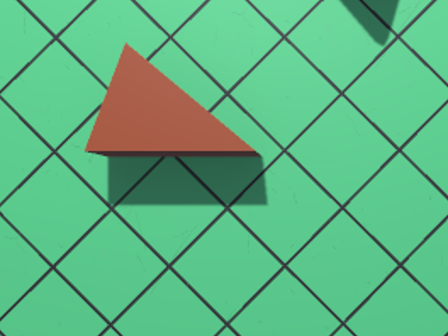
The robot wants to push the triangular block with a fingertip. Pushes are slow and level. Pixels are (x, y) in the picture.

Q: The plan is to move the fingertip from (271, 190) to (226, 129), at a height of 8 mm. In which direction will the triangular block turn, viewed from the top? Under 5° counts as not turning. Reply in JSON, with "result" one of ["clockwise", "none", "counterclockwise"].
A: {"result": "counterclockwise"}
